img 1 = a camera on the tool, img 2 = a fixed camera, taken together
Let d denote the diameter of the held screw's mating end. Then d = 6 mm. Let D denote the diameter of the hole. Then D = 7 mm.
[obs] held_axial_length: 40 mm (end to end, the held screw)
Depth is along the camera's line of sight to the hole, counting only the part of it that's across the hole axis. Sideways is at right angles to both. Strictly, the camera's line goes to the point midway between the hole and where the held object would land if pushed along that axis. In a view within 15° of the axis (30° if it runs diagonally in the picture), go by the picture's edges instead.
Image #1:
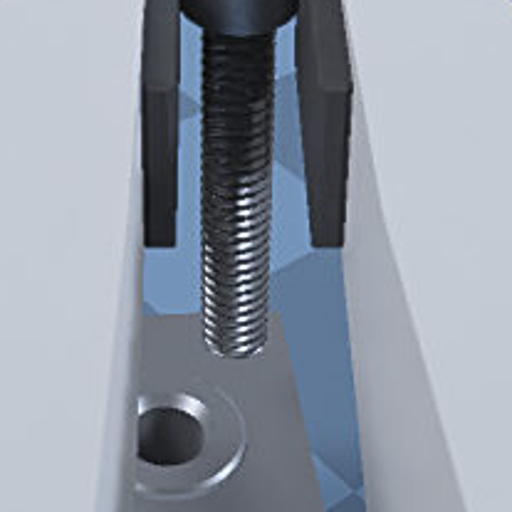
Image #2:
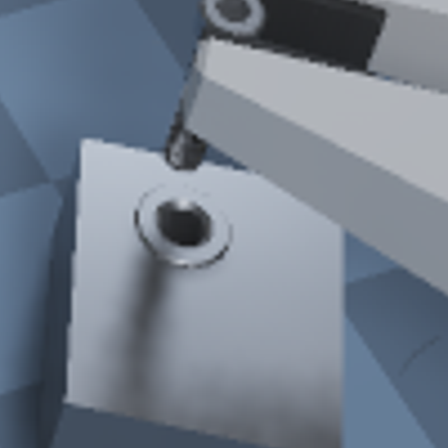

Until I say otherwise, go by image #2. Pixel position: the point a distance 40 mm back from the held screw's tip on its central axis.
x=233, y=8
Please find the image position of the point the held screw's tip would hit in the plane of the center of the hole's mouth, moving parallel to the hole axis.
x=171, y=189
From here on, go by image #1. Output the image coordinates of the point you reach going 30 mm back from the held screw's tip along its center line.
x=238, y=51
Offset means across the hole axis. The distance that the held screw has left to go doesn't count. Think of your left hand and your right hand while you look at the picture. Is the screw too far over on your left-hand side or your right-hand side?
It's too far over on the right-hand side.
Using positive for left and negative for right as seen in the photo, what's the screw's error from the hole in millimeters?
-5.4 mm
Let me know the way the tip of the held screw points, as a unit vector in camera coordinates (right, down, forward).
[0.00, 0.86, 0.50]
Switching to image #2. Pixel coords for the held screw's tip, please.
x=182, y=157
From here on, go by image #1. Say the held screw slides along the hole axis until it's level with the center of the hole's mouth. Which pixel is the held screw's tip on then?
x=228, y=408
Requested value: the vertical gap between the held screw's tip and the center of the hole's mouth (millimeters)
8.5 mm
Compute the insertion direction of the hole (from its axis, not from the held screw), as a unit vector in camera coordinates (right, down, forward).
[-0.05, 0.86, 0.51]
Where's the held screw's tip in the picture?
x=234, y=338
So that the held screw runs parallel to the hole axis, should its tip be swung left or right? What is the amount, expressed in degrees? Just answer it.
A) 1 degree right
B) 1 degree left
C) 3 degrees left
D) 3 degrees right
C
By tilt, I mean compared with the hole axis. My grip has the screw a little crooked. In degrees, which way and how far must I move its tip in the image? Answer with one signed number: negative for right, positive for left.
3°
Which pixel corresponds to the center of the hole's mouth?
x=166, y=428
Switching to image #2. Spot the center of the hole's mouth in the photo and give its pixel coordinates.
x=183, y=223
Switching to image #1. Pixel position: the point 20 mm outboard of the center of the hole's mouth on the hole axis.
x=176, y=254
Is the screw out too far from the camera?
Yes
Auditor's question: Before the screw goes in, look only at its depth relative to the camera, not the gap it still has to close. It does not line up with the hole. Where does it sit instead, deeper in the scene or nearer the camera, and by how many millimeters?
Deeper in the scene, 3.0 mm
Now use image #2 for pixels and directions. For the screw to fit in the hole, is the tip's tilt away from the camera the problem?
Yes
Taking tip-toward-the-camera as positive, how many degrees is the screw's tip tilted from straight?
-3 degrees
